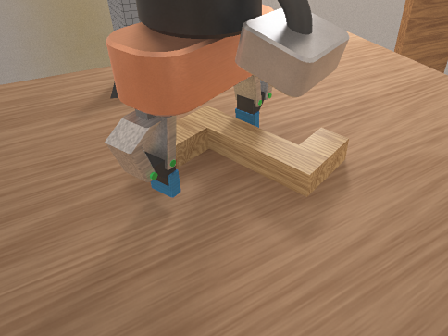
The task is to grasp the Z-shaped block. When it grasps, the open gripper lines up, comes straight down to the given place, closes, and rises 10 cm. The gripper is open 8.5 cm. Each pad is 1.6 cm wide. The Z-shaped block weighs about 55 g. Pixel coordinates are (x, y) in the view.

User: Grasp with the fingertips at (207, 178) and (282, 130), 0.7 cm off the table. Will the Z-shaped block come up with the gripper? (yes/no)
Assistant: yes
